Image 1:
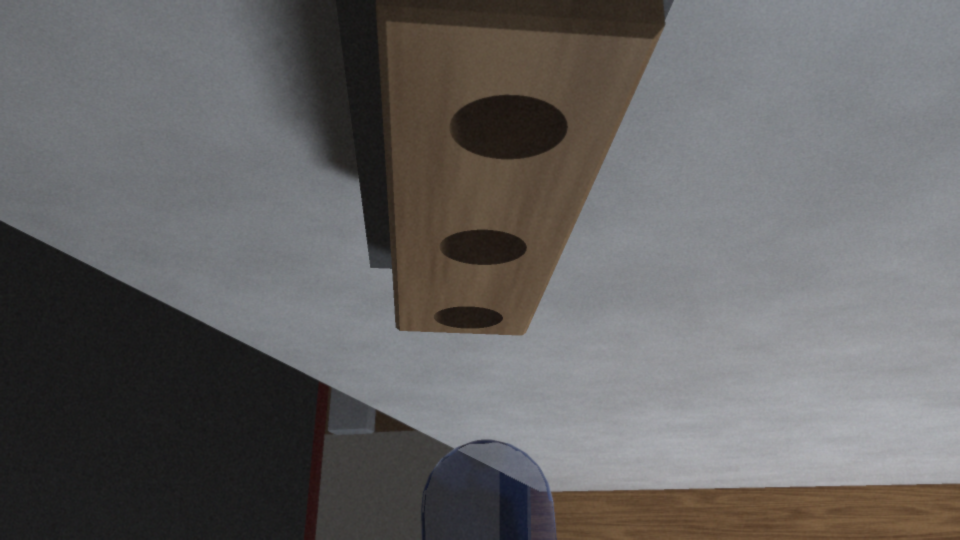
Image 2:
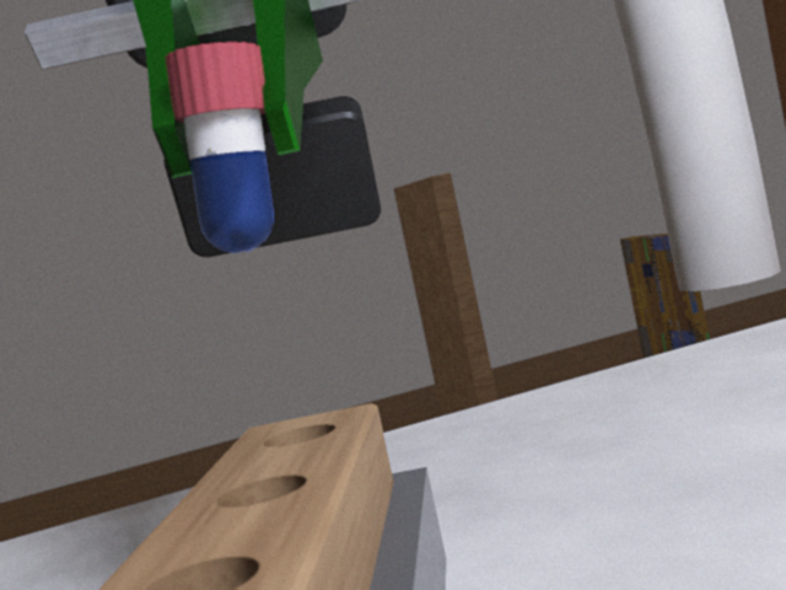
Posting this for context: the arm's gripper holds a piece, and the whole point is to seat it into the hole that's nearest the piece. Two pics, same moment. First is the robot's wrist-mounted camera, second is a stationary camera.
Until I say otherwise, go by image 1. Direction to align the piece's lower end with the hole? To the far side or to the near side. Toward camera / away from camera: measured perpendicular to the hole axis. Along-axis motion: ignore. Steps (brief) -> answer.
Image 1: tip at [482, 441], hole at [508, 129]
Image 2: tip at [241, 252], hole at [299, 435]
Let g be the gap along the axis, d the offset away from image 1's camera, and s the offset to the right in image 1
s ≈ -3.1 mm
In image 1 it looks 39.0 mm out along the axis: 0.84 g + 0.54 d + 0.01 s = 39.0
In image 2 it looks 41.7 mm out along the axis: 0.98 g - 0.2 d - 0.02 s = 41.7
Solving: g = 43.4 mm, d = 4.7 mm
=> near side

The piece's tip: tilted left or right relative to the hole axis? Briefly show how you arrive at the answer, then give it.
Tip at [482, 441]
10 mm back along its center line: [488, 524]
If it were straight, that would be at [481, 524]
The difference has a component of 6.5 px right
At about 8.19 px/mm, that's 6.5 / 8.19 = 0.8 mm
Its tail end leans asin(0.8 / 10) = 5° that way, so its tip points left
=> left

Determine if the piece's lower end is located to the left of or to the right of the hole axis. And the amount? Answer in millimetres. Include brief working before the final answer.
Tip at [482, 441], hole at [508, 129]
Gap along the axis ≈ 43.4 mm
Pushed straight in, it lands at [486, 146]
Its miss has a component of 21.7 px left
Scale that way ≈ 6.88 px/mm
Offset = 21.7 / 6.88 = 3.2 mm
=> left, 3.2 mm

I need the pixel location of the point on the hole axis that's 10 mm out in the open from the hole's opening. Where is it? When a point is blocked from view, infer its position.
[508, 191]

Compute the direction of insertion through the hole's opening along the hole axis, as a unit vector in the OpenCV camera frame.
[0.01, -0.93, 0.38]

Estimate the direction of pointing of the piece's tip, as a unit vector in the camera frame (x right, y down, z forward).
[-0.06, -0.92, 0.38]

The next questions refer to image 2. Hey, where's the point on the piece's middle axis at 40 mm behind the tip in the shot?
[215, 69]

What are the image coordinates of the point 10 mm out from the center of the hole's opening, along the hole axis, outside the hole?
[290, 392]

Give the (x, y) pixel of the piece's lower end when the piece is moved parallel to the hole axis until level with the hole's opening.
[284, 442]

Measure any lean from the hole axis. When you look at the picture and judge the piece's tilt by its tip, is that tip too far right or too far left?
The tip is too far left.

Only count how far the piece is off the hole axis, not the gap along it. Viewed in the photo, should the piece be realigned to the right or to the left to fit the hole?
Right

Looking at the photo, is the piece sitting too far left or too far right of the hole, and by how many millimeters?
Too far left, 3.7 mm
